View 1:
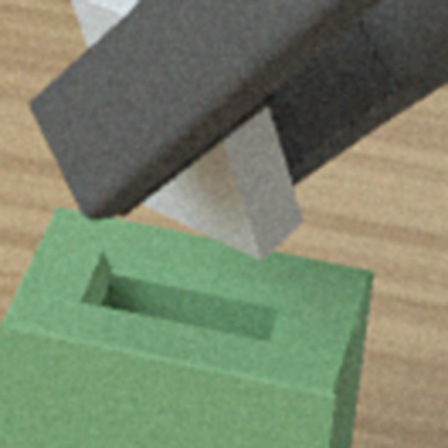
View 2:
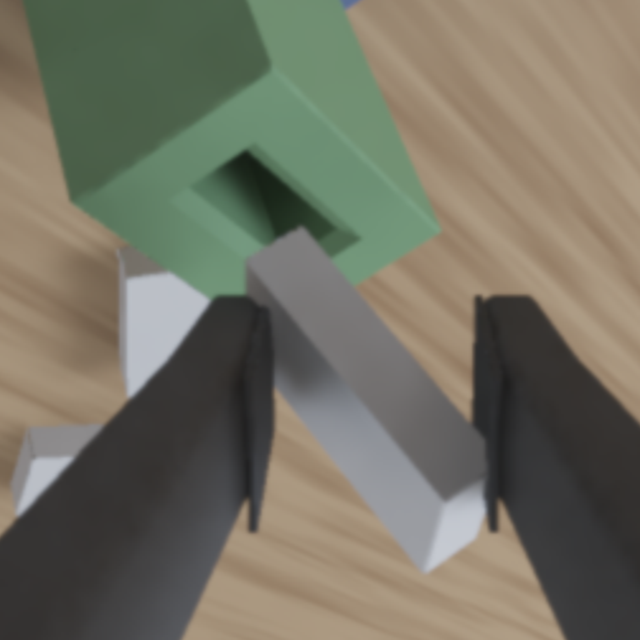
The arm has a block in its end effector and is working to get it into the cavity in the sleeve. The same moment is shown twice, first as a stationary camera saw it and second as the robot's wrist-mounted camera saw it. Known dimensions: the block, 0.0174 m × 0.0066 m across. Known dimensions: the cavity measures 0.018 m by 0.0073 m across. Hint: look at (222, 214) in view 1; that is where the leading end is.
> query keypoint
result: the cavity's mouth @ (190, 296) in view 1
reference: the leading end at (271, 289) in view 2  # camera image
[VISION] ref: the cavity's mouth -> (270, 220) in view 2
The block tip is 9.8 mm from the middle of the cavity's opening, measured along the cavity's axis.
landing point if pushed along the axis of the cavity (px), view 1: (214, 293)
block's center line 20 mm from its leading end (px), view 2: (393, 438)
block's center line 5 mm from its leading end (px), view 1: (211, 179)

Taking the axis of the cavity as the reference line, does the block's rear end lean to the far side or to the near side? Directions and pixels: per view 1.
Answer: near side

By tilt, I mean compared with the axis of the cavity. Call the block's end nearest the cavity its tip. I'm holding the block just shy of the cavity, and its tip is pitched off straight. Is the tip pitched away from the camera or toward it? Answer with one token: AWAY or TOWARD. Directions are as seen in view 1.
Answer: AWAY
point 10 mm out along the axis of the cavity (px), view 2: (295, 292)

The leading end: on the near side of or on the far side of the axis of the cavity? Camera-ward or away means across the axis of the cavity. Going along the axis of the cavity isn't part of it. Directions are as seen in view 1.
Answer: far side

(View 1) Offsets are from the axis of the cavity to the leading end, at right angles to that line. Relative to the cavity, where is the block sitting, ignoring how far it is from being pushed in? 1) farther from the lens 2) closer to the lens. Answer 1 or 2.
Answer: 1
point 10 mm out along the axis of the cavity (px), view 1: (199, 216)
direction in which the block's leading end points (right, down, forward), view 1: [0.29, 0.80, 0.52]
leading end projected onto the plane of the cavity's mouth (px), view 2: (247, 218)
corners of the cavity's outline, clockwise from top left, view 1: (115, 260), (281, 295), (268, 332), (99, 296)

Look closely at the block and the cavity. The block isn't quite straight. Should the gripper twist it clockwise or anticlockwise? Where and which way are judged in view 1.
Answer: anticlockwise

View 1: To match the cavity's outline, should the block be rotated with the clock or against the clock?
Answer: against
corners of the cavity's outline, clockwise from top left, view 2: (192, 199), (250, 160), (342, 239), (288, 274)

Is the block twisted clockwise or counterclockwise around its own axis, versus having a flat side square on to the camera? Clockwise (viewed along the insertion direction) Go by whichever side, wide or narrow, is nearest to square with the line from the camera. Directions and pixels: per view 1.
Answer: counterclockwise

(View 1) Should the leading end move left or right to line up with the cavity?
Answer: left

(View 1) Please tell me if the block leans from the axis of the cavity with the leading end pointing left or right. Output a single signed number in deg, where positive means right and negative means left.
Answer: 18
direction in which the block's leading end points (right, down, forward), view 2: [-0.60, -0.70, 0.38]
